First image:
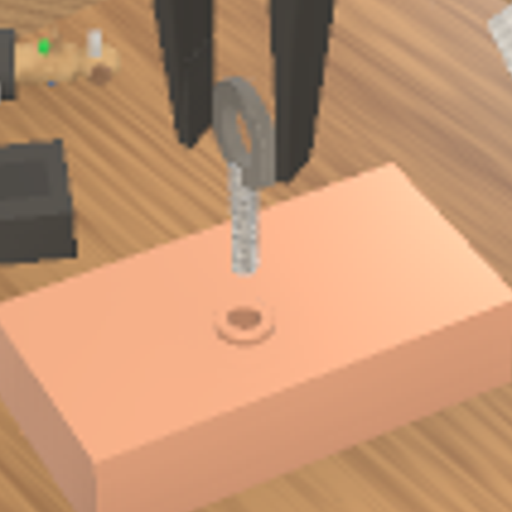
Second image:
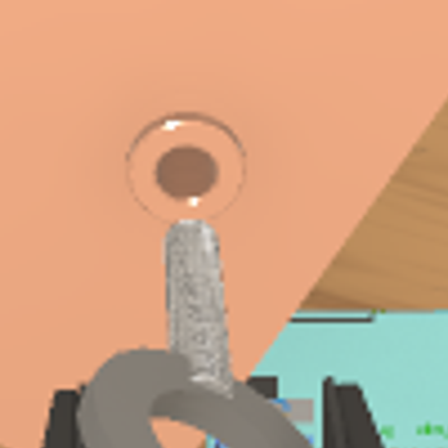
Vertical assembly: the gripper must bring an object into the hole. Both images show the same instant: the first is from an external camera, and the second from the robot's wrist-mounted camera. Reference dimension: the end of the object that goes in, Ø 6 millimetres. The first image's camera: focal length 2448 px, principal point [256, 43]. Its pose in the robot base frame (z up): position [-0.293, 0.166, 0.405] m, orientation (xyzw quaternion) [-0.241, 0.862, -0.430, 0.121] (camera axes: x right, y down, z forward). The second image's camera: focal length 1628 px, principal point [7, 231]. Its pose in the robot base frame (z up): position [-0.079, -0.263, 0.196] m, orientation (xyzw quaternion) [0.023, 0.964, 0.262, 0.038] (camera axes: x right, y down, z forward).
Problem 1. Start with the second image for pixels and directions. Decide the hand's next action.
It's lined up and straight, so push it straight in.
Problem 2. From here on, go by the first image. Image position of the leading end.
[244, 267]
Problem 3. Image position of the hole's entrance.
[244, 317]
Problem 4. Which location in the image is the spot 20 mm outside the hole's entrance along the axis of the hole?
[244, 250]
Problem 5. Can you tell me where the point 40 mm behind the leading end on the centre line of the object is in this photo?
[244, 125]
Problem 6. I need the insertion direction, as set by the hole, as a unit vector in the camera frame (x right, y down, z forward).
[0.00, 0.80, 0.60]
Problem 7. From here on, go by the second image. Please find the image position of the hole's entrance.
[186, 174]
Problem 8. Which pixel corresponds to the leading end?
[191, 241]
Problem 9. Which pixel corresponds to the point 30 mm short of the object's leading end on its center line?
[203, 406]
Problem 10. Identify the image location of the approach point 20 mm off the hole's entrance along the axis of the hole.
[192, 265]
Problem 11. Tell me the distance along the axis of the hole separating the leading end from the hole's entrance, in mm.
14.9 mm
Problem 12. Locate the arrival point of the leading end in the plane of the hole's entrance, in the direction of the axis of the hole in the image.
[186, 175]
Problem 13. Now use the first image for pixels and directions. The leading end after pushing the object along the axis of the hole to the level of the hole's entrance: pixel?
[244, 317]
